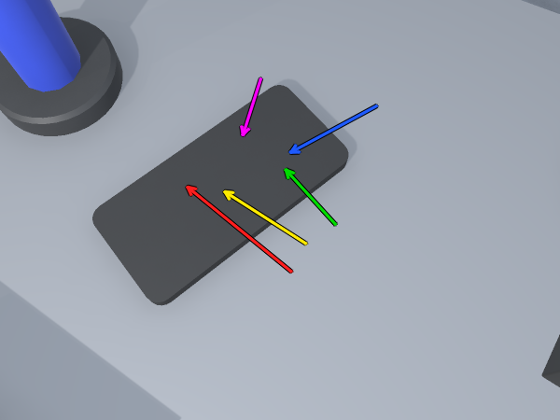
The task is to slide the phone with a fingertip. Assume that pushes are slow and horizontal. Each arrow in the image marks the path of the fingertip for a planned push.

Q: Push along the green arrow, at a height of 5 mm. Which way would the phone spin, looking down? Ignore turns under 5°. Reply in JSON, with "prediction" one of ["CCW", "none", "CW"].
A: {"prediction": "CCW"}
